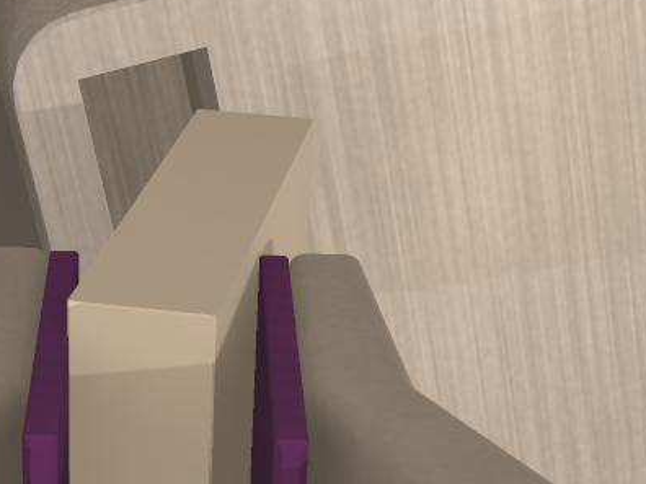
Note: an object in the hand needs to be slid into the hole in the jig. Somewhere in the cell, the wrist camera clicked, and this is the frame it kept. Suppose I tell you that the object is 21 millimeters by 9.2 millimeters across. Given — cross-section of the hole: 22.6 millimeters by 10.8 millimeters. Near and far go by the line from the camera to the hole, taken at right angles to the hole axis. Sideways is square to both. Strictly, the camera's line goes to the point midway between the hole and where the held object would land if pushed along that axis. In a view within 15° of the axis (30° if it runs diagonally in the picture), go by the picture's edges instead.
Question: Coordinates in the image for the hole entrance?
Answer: x=170, y=189
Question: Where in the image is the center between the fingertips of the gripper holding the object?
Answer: x=166, y=378
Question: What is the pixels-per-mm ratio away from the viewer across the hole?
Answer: 11.0
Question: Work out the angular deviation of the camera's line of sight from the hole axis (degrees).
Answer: 24
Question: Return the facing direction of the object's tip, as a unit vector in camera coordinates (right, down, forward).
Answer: [0.18, -0.42, 0.89]
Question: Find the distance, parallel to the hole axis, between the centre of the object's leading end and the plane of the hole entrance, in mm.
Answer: 9.5 mm
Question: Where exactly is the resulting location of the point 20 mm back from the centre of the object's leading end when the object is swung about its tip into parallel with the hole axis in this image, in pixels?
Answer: x=312, y=346
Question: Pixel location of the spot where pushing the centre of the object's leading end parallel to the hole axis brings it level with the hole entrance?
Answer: x=226, y=196
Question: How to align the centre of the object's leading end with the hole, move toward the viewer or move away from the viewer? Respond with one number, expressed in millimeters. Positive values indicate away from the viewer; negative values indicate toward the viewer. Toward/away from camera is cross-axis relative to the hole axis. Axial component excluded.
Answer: -3.0
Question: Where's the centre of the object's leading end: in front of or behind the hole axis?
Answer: Behind
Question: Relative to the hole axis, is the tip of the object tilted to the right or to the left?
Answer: Right
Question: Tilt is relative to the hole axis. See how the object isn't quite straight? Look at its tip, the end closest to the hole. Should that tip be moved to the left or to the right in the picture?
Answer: Left
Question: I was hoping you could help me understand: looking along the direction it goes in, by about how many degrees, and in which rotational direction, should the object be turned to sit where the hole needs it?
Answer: 13° counterclockwise
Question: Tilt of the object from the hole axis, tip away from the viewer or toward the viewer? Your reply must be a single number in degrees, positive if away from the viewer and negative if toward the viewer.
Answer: 13
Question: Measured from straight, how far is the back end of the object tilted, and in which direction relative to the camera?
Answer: 13°, toward the camera
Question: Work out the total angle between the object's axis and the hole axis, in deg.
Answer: 23
